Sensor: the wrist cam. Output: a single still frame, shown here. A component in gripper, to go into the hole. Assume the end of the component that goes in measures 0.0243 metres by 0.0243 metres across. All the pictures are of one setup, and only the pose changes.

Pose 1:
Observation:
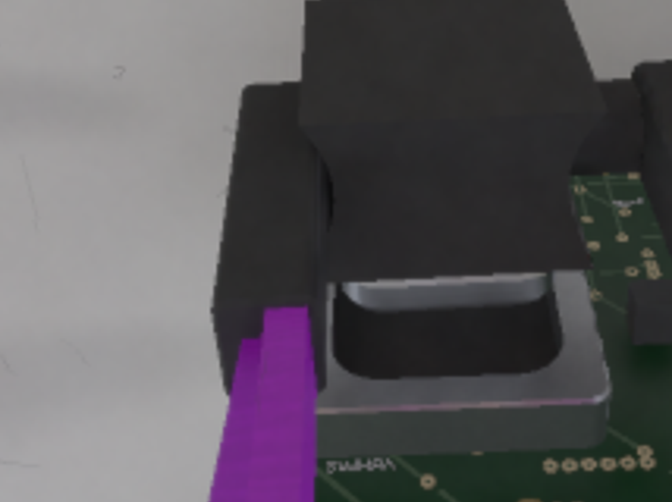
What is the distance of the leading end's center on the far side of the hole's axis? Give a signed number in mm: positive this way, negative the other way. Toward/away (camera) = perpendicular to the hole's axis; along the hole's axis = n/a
+2.4
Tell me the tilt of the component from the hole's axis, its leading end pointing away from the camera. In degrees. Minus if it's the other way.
0
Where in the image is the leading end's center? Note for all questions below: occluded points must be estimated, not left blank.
[443, 242]
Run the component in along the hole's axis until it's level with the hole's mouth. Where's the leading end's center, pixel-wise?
[444, 281]
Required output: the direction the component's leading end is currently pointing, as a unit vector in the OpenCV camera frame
[0.02, 0.86, 0.52]

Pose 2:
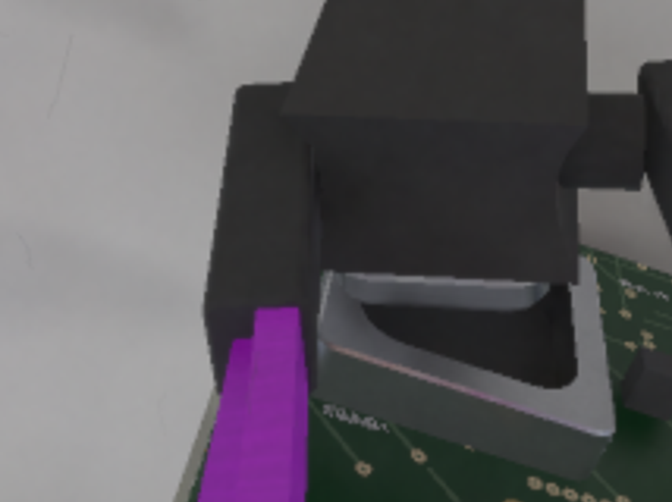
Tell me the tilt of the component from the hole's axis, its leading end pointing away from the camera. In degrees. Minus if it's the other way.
+11
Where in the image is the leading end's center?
[448, 241]
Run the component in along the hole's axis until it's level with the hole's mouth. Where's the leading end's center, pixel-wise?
[432, 278]
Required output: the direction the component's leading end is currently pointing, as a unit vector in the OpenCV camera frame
[0.03, 0.85, 0.52]

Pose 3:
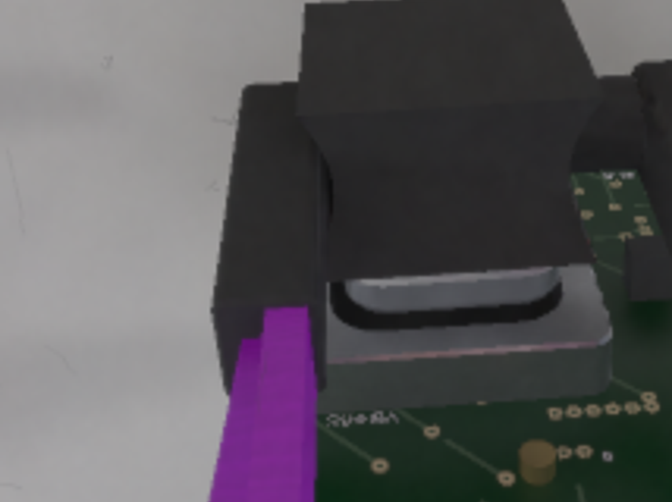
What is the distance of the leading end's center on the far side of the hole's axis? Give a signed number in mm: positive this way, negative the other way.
-1.0
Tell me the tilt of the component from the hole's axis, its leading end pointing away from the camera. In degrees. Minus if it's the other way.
0
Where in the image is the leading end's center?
[447, 246]
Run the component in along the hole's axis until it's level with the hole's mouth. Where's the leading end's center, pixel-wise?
[447, 259]
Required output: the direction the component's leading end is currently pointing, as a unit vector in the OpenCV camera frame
[0.04, 0.88, 0.46]

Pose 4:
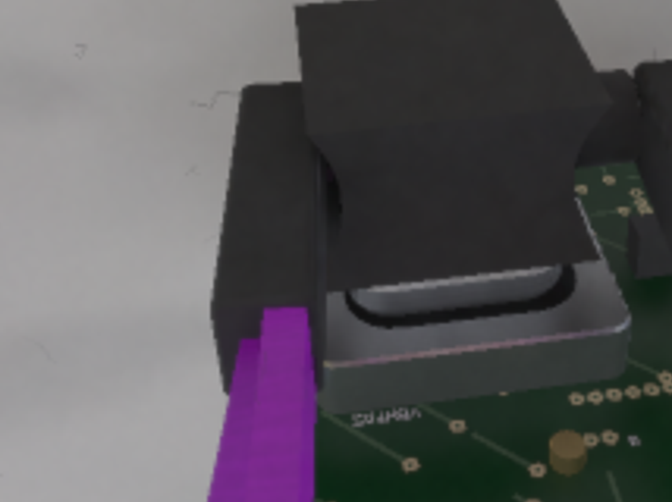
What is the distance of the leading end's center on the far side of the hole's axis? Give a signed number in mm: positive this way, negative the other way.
0.0
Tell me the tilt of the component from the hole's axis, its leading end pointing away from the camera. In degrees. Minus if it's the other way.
0
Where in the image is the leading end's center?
[444, 242]
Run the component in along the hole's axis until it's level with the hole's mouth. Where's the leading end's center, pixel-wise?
[444, 242]
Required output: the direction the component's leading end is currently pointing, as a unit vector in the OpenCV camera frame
[0.03, 0.85, 0.52]
